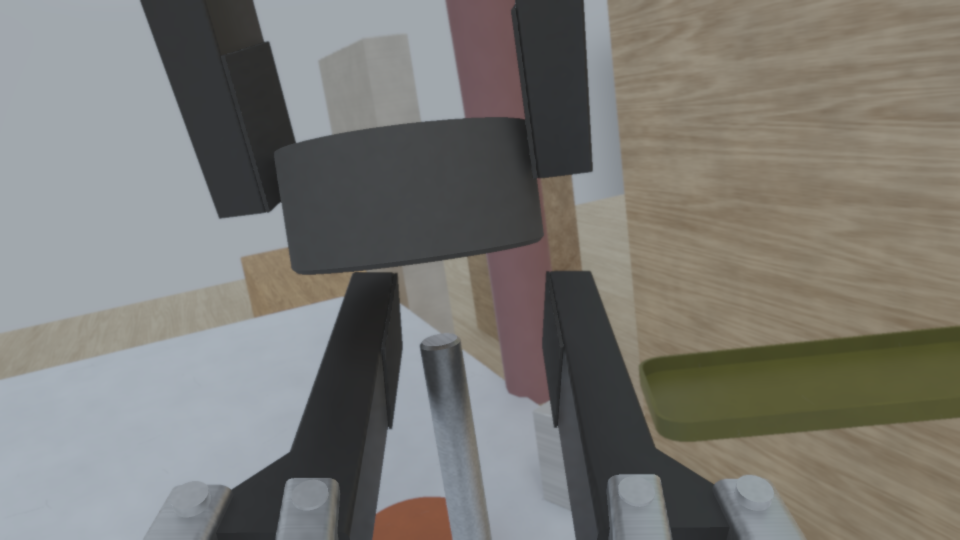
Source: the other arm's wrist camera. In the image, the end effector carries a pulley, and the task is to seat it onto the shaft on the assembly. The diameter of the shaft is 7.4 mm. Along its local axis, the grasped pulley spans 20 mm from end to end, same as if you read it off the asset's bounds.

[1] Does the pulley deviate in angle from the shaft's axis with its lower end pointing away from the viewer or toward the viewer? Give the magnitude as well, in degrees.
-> Toward, 9.2 degrees
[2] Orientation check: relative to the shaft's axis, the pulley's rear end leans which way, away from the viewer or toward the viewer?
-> Away
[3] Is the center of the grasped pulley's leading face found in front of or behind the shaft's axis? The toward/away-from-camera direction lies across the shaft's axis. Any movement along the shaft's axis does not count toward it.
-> Behind
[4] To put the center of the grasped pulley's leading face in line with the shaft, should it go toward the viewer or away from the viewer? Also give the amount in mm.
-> Toward, 1.9 mm
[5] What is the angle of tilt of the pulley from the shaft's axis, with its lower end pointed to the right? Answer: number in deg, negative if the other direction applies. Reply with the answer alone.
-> -1.5
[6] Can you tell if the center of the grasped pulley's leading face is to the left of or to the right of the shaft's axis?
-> Left
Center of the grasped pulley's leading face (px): [420, 255]
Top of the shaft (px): [439, 339]
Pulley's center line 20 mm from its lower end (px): [404, 140]
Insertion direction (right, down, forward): [0.14, 0.96, 0.25]
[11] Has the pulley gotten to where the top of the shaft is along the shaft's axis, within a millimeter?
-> No
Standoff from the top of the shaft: 15.1 mm
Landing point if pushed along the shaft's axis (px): [433, 336]
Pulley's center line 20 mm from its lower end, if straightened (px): [400, 140]
